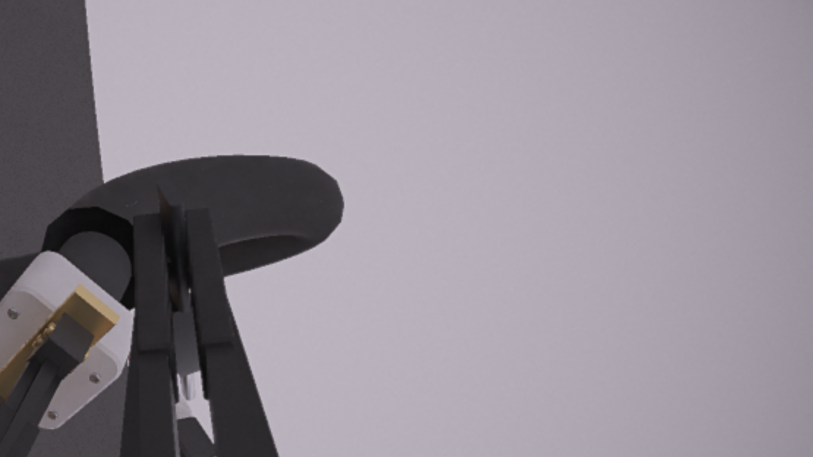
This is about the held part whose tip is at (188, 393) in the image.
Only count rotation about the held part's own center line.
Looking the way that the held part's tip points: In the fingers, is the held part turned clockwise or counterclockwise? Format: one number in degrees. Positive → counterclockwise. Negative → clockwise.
+17
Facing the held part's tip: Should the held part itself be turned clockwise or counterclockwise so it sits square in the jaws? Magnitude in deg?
Counterclockwise, 17 deg
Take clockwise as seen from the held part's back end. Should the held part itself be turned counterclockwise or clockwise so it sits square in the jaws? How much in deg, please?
Clockwise, 17 deg
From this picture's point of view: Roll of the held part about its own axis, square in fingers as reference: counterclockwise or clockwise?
Counterclockwise
